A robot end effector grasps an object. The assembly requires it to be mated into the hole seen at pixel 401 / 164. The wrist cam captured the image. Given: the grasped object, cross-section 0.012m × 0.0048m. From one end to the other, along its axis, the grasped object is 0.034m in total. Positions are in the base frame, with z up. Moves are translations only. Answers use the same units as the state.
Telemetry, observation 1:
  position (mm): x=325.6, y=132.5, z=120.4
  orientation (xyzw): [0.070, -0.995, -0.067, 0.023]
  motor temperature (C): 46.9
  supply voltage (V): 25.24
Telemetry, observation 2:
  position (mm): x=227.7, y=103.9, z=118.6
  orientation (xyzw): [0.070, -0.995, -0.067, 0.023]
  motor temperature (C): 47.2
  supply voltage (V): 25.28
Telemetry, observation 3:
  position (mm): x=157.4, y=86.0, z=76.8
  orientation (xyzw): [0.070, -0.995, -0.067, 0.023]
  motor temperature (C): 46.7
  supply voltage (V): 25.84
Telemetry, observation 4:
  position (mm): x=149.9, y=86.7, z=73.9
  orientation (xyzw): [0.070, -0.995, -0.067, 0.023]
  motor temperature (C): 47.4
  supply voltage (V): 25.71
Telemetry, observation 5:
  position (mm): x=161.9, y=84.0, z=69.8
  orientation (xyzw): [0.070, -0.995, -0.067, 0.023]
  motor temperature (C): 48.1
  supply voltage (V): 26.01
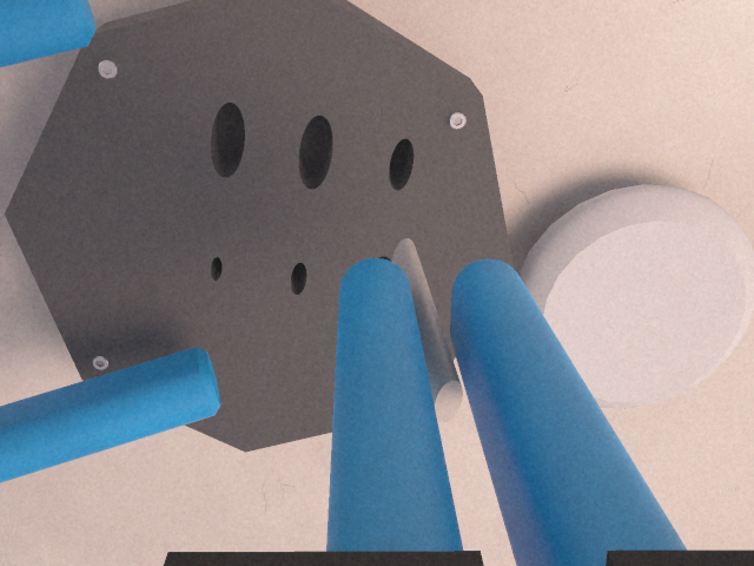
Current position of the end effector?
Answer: x=161.9, y=84.0, z=69.8
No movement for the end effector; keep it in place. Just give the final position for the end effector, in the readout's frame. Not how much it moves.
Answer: x=161.9, y=84.0, z=69.8
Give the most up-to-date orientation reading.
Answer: [0.070, -0.995, -0.067, 0.023]
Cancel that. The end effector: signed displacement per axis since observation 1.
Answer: x=-163.7, y=-48.5, z=-50.6
